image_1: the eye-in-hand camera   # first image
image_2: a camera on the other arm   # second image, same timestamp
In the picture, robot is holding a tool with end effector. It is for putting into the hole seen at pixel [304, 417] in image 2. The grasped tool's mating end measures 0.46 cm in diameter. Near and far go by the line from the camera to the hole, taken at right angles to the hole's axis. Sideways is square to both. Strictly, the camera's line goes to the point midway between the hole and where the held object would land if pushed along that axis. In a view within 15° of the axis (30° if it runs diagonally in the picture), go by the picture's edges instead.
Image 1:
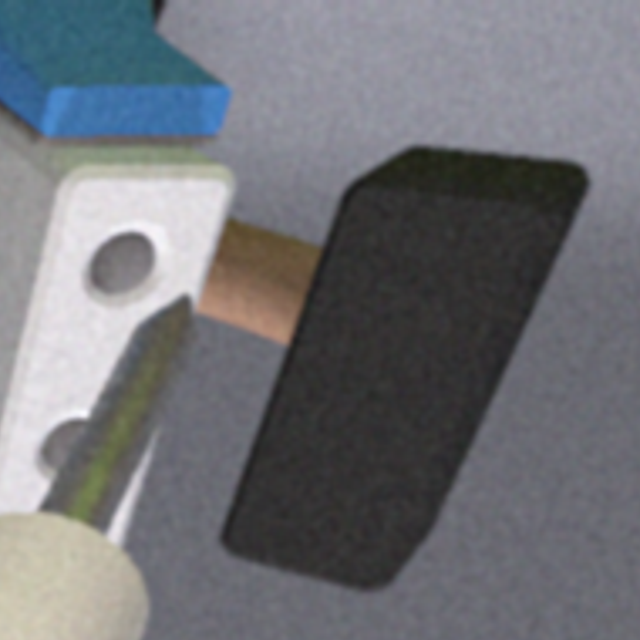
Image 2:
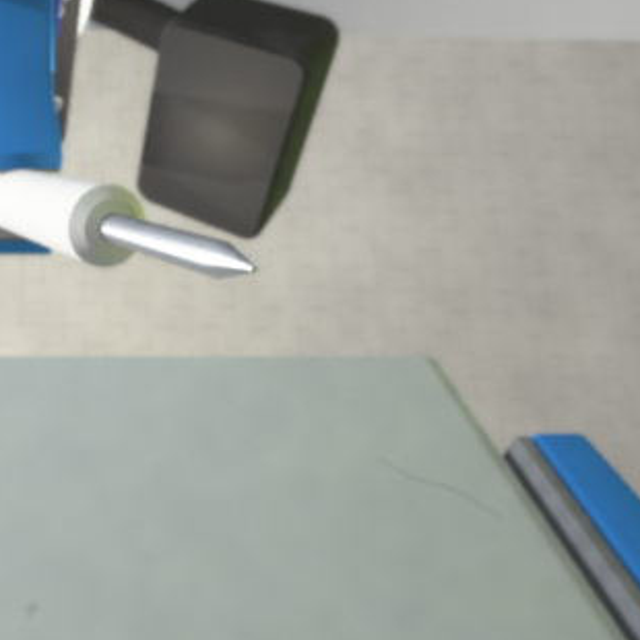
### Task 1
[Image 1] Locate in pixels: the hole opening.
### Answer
x=125, y=265

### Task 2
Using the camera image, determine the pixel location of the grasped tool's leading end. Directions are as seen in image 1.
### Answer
x=186, y=296

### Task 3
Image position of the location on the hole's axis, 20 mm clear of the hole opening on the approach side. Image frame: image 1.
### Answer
x=200, y=331

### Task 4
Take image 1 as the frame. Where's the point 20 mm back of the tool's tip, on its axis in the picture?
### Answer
x=116, y=433

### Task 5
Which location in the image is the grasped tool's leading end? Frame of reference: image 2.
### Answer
x=254, y=269

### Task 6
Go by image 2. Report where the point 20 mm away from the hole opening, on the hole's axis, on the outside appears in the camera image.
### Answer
x=237, y=270

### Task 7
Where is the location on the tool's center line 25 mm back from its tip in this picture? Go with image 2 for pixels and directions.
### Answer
x=150, y=239

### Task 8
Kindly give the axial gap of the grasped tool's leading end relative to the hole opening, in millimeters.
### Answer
26

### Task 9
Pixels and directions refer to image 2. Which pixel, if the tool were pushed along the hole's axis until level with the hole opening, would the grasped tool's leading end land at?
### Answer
x=343, y=454

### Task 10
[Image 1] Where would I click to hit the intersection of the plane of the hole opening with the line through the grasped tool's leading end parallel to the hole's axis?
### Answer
x=89, y=214

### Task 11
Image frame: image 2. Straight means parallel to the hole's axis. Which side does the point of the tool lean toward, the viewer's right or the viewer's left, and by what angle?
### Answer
The viewer's right, 25°

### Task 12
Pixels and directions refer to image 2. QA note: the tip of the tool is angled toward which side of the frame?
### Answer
Right

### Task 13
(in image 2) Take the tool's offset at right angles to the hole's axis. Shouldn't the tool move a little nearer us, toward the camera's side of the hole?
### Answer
Yes

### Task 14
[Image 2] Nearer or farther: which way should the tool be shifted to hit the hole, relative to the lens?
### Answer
Nearer

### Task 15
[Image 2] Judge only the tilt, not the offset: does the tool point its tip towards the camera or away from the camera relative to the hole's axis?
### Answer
Towards

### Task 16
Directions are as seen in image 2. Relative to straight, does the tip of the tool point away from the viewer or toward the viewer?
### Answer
toward
